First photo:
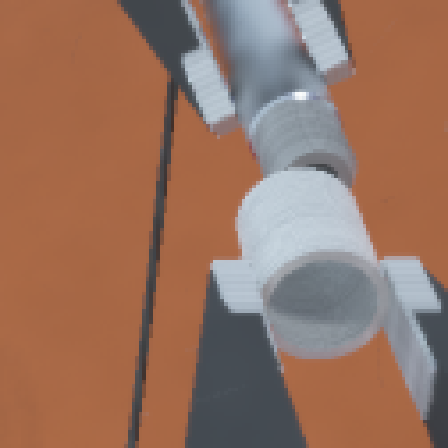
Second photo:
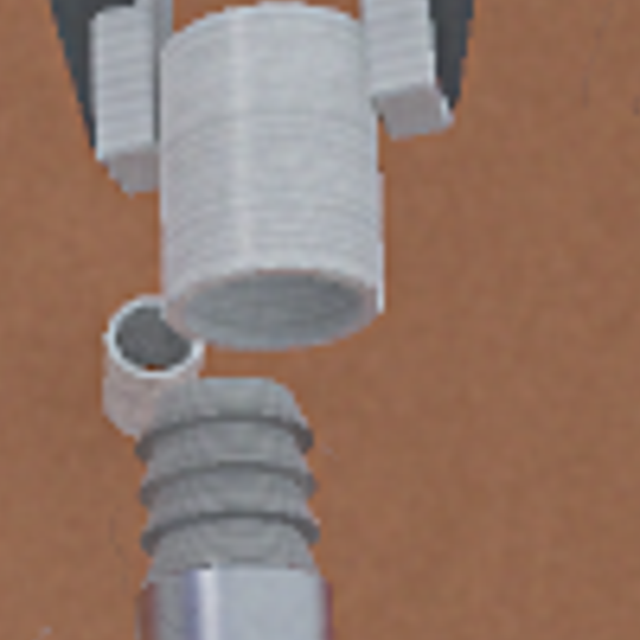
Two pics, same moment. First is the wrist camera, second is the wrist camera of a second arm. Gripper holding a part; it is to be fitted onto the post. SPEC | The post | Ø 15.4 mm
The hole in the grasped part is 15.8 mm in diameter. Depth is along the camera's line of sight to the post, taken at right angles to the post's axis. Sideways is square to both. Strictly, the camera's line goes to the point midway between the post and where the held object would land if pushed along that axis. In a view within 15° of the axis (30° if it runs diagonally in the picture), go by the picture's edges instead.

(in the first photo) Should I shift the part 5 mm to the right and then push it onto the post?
Yes. It's already straight, so go ahead.
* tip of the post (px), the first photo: [315, 183]
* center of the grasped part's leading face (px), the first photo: [296, 219]
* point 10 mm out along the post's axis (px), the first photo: [327, 213]
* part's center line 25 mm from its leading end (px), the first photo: [322, 305]
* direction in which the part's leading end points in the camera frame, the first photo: [0.05, -0.51, 0.86]
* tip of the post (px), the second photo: [221, 402]
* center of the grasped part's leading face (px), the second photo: [273, 311]
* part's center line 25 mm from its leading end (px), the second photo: [265, 60]
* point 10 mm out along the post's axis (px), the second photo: [215, 298]
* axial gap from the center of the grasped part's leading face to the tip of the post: 9 mm
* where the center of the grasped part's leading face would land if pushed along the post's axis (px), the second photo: [278, 401]
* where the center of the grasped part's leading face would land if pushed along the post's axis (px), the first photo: [286, 194]
